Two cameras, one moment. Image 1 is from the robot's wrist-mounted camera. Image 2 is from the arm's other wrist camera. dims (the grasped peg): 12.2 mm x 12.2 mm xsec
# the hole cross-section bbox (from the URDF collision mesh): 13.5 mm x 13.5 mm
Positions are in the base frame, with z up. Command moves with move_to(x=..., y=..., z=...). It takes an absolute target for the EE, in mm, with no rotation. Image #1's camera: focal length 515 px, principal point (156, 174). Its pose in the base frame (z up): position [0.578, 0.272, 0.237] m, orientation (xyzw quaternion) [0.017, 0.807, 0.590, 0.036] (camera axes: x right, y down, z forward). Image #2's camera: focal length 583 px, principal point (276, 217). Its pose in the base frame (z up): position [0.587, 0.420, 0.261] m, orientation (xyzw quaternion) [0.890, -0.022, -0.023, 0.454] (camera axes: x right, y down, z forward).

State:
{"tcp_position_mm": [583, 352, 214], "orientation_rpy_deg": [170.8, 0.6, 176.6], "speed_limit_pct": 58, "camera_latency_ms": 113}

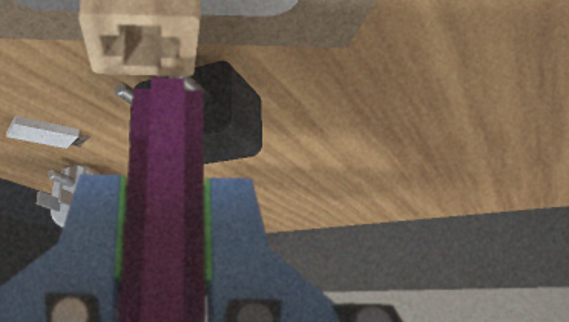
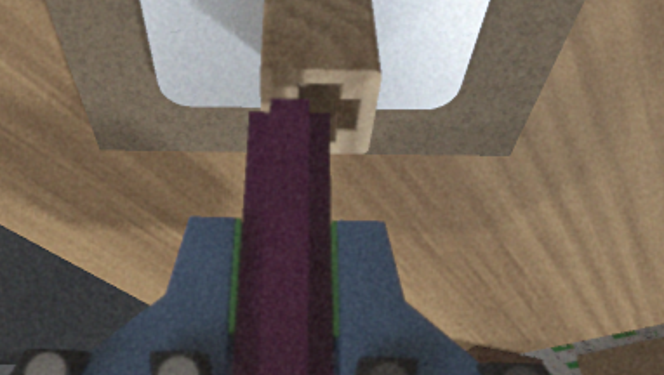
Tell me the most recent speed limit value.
58%
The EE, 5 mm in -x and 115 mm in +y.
move_to(x=578, y=467, z=214)
